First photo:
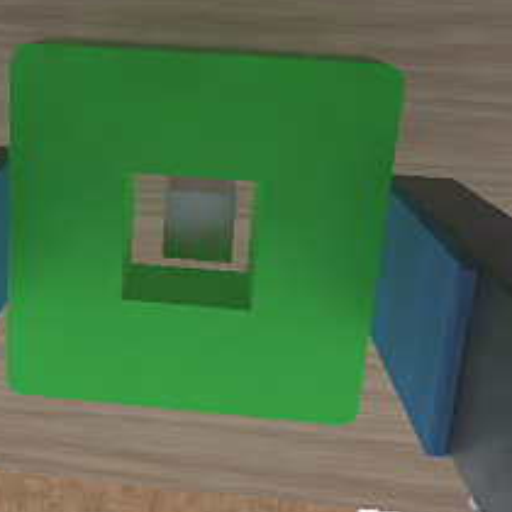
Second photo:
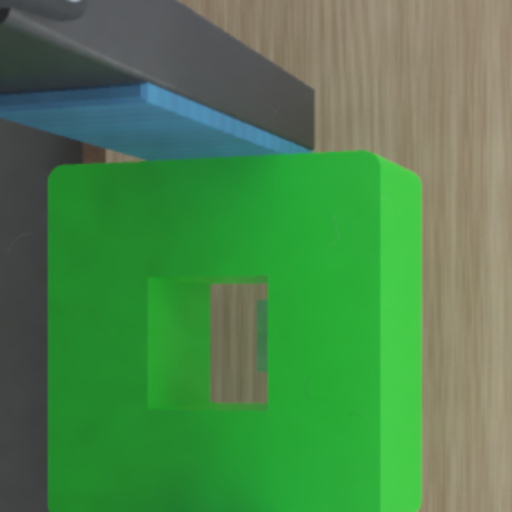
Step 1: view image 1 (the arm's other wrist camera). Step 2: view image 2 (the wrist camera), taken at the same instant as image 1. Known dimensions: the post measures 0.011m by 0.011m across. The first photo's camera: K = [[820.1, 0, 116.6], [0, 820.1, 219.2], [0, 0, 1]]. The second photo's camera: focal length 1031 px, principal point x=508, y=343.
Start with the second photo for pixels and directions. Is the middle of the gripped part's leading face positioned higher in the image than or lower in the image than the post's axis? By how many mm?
Lower, 1 mm
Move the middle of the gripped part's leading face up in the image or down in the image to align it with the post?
Up
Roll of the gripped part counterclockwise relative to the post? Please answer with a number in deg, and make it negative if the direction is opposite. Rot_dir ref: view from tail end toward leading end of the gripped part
0
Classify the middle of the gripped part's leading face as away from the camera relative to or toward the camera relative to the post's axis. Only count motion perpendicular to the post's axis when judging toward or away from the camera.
Away
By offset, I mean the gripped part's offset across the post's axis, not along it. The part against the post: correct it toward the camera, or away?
toward the camera
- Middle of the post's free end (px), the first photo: x=198, y=227
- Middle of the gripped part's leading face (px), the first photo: x=192, y=211
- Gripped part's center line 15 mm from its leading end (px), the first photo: x=190, y=240
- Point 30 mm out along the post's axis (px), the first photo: x=195, y=294
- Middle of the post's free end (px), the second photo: x=289, y=335
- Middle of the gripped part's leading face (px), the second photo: x=264, y=343
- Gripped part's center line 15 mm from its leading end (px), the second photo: x=211, y=343
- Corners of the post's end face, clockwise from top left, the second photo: x=256, y=299, x=323, y=298, x=323, y=372, x=256, y=371
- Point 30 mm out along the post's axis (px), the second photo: x=179, y=333
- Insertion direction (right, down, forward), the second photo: [0.25, 0.00, 0.97]
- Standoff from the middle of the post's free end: 2 mm
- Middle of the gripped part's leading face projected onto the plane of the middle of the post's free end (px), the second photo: x=271, y=343
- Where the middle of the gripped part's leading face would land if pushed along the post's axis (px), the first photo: x=192, y=208
